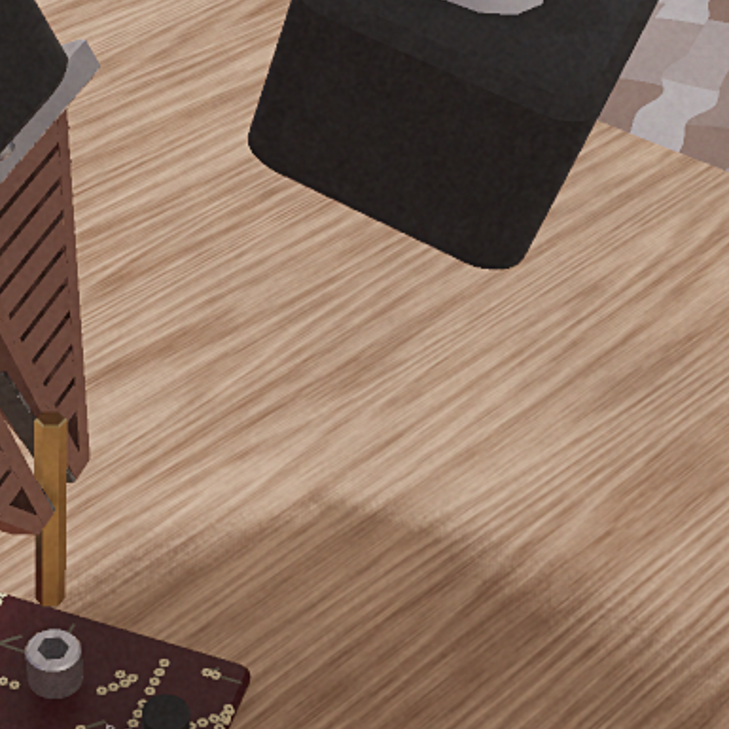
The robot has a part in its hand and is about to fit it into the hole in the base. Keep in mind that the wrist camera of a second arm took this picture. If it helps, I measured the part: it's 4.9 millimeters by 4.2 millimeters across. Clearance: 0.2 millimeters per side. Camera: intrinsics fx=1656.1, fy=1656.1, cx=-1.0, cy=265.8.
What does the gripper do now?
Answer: Tilt the part's back end 3.4° left and 6.9° toward the camera, pivoting on its lower end. Twist it 4.6° counterclockwise, as seen from its back end. Then push it straight in.
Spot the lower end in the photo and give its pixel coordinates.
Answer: [50, 599]
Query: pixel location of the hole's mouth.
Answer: [53, 648]
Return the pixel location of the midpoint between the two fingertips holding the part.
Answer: [53, 496]
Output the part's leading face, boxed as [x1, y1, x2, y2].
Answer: [35, 590, 64, 607]
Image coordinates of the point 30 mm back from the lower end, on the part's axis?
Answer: [50, 438]
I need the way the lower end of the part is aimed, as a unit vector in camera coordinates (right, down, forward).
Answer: [0.01, 0.89, 0.45]
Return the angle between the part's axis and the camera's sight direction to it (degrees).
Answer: 51.8°
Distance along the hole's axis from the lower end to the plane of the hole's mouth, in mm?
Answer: 11.0 mm
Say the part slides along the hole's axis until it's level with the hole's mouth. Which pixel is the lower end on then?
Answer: [53, 648]
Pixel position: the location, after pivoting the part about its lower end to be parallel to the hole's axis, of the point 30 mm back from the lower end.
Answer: [39, 453]
